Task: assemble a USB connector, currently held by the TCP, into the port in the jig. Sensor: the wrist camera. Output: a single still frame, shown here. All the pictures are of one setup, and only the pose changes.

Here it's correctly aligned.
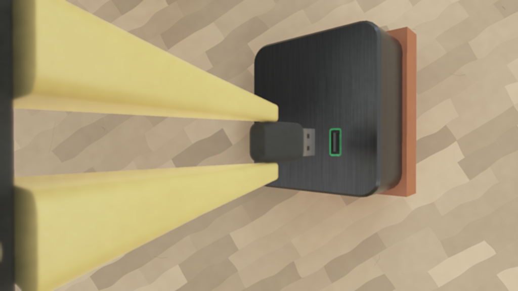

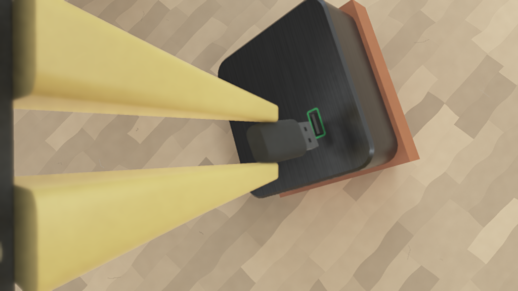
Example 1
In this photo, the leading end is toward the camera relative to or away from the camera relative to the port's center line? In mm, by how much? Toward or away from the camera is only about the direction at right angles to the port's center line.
toward, 2 mm

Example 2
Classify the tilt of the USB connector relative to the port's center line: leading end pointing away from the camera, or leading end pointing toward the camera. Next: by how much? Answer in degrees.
0 deg

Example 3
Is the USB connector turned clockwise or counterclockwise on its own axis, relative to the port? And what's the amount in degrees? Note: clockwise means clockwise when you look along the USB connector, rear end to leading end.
counterclockwise, 2 deg
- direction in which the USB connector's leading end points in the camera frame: [0.65, -0.11, 0.75]

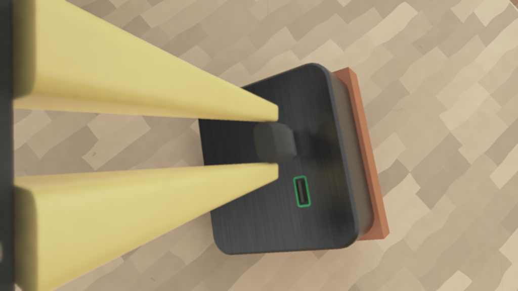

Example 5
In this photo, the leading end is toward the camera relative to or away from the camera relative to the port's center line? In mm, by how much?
away, 5 mm

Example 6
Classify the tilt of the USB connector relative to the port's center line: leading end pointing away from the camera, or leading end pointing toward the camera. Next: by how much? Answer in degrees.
away, 11 deg

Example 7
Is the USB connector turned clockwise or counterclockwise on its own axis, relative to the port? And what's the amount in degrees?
clockwise, 1 deg
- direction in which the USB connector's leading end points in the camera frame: [0.34, 0.01, 0.94]

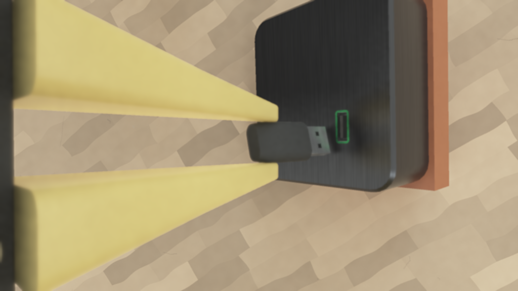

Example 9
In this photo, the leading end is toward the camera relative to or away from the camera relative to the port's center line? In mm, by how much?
away, 7 mm

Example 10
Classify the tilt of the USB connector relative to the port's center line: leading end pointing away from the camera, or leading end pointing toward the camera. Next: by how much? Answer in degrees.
toward, 8 deg

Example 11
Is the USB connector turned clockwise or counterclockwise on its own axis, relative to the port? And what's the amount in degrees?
counterclockwise, 16 deg
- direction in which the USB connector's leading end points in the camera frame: [0.84, -0.02, 0.55]

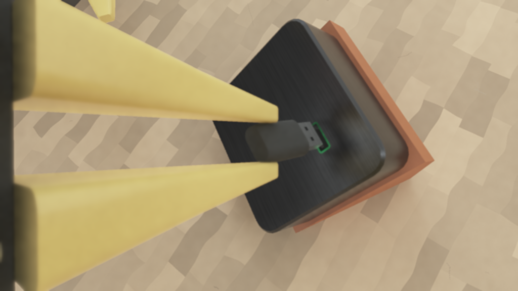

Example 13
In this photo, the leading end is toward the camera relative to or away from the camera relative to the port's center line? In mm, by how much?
away, 1 mm

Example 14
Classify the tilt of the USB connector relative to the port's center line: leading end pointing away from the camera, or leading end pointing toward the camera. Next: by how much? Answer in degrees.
toward, 3 deg

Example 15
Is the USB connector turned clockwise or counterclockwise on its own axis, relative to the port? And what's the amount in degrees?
clockwise, 1 deg
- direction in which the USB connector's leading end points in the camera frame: [0.69, -0.11, 0.72]
